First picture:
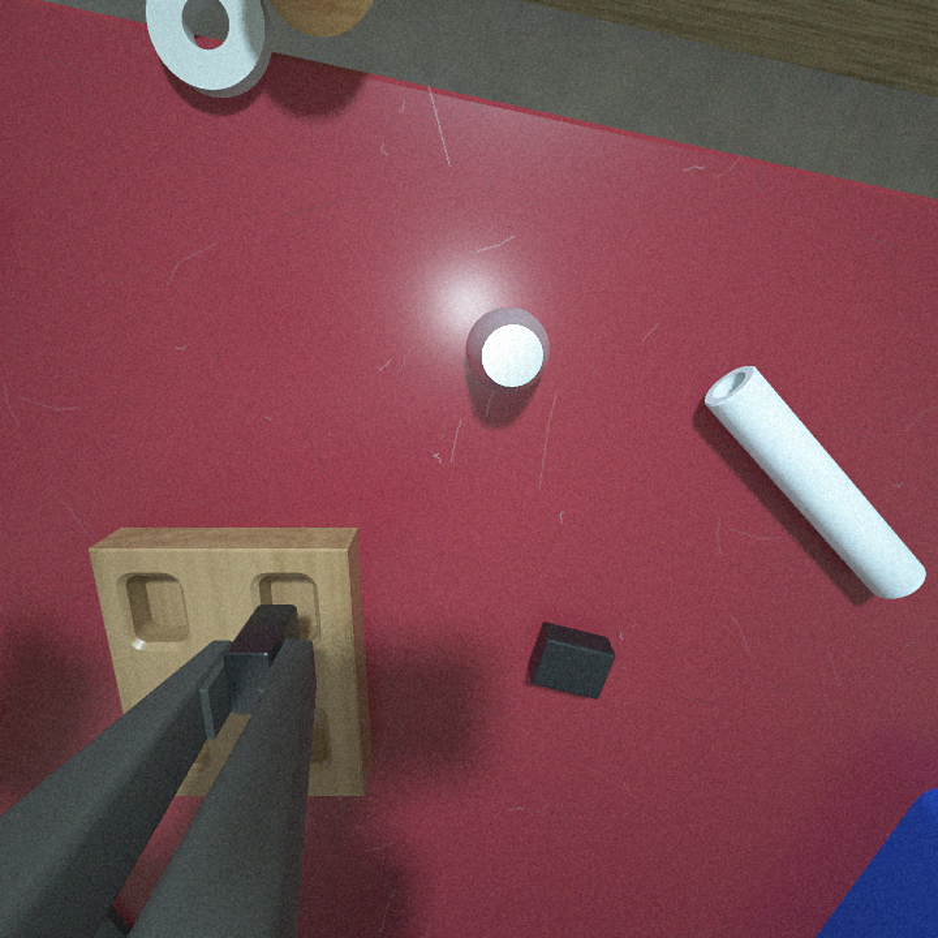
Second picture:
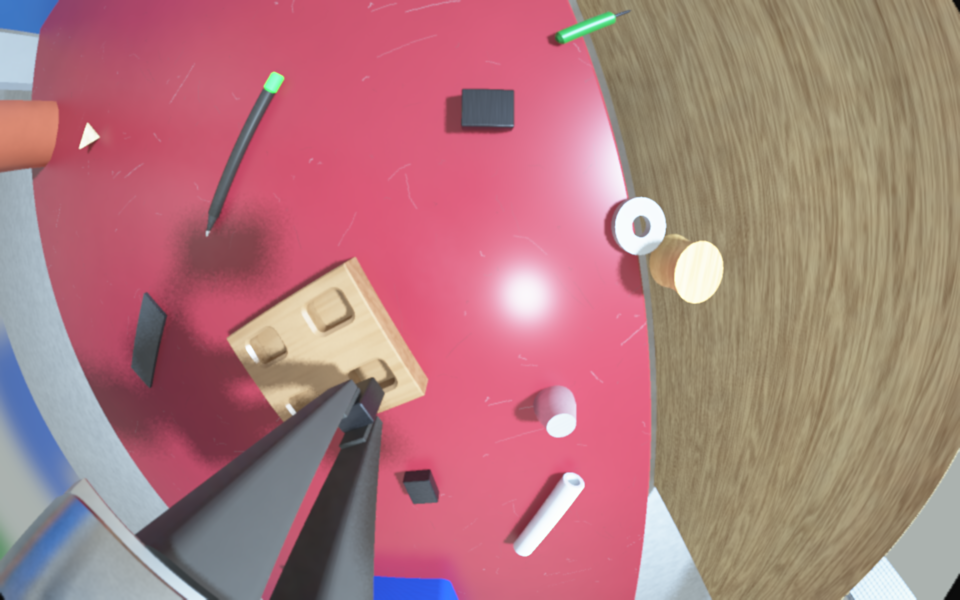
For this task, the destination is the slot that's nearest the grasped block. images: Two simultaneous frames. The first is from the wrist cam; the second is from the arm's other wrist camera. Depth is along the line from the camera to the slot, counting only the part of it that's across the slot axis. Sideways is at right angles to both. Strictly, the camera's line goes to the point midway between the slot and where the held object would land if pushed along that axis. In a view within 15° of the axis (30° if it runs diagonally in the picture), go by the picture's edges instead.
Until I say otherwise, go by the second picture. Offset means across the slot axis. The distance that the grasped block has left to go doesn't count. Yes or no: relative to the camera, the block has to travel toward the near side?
Yes
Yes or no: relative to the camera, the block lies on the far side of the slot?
Yes
